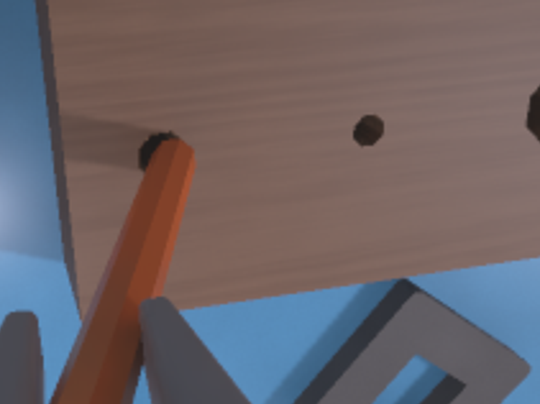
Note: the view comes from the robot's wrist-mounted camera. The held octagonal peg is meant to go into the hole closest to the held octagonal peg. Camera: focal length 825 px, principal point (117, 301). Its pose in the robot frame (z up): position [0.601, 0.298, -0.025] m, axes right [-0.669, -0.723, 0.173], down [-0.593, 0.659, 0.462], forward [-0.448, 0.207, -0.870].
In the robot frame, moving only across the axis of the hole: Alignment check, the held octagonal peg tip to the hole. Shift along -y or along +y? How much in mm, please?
1.3 mm +y

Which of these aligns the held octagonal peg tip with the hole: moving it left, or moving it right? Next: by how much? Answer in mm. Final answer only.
1.7 mm left

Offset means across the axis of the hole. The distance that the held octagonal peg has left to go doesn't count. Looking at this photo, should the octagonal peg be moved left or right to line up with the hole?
It should be moved left.

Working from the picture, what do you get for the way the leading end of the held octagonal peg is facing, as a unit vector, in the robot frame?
[-0.22, -0.26, -0.94]

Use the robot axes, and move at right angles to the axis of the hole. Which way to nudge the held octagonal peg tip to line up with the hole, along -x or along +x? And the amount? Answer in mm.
1.0 mm +x

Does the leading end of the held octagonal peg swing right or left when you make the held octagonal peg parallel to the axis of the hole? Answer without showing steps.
Left

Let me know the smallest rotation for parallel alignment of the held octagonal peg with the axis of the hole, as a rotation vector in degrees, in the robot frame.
[15, -13, 0]

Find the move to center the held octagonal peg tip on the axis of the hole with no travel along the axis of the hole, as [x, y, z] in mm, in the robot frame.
[1.0, 1.3, 0.0]

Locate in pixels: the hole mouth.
(162, 156)

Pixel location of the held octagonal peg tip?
(174, 158)

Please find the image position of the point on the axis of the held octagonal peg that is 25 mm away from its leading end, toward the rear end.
(156, 212)

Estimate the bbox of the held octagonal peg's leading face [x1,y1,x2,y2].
[156, 140, 193, 176]

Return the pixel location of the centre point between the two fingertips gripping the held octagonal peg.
(90, 335)

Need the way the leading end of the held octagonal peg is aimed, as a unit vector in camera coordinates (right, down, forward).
[0.17, -0.47, 0.86]

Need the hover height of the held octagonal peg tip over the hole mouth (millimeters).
2.0

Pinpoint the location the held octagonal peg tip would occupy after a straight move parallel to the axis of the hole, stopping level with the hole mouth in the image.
(172, 155)

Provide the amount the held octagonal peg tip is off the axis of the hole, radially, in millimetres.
1.7
